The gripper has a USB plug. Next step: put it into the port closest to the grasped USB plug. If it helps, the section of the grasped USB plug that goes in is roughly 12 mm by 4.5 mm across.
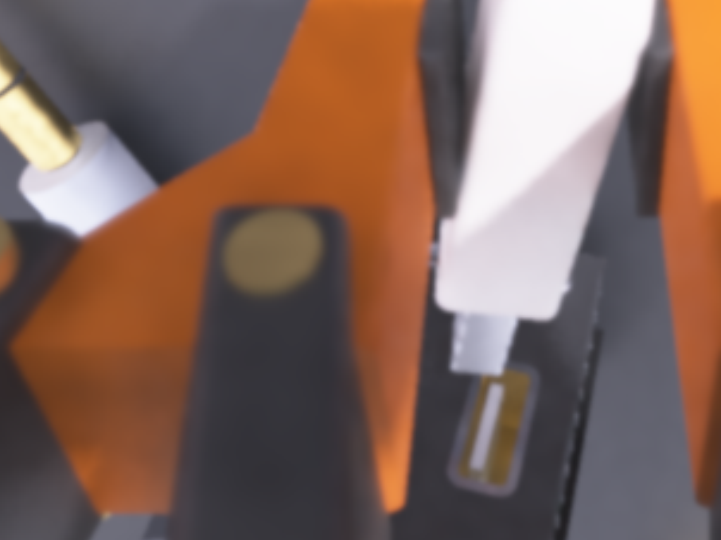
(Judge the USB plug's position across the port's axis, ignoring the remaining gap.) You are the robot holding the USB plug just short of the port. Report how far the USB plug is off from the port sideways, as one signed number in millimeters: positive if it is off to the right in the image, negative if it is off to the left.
-2.4 mm

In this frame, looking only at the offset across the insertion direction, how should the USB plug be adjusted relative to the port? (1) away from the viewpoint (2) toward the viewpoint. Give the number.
1

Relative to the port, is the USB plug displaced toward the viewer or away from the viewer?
Toward the viewer

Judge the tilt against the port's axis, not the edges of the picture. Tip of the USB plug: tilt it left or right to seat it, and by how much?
Right by 6°

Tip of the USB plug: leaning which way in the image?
Left

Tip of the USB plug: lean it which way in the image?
Right

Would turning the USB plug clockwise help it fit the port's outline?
Yes.

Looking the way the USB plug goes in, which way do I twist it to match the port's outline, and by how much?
Clockwise, 12°

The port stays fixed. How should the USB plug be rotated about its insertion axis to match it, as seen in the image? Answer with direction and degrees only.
clockwise 12 degrees
